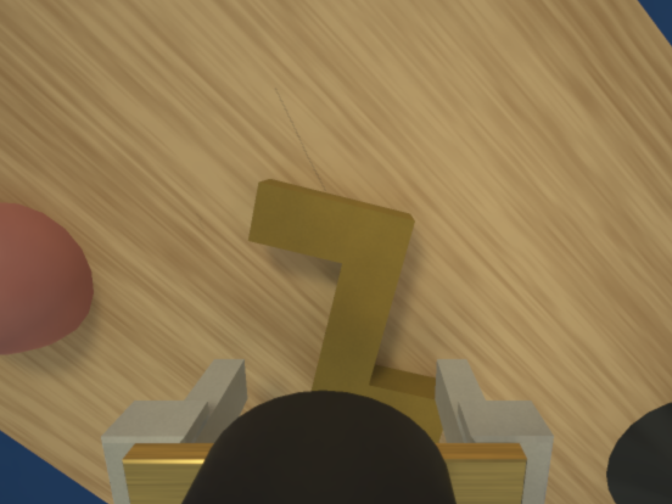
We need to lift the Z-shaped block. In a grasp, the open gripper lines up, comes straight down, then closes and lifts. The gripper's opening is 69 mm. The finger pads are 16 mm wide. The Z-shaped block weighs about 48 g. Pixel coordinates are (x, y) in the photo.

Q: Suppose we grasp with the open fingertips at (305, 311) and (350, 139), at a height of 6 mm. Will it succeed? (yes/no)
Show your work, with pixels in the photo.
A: Way in: clear.
The fingers overlap it by 10 mm from their tips.
Width at the pads: 21 mm
Once gripped, the pads press on it head-on.
Weight: about 48 g
Center of mass: (356, 317), 39 mm horizontally from the middle of where it's gripped
The pads can hold that.
Answer: yes
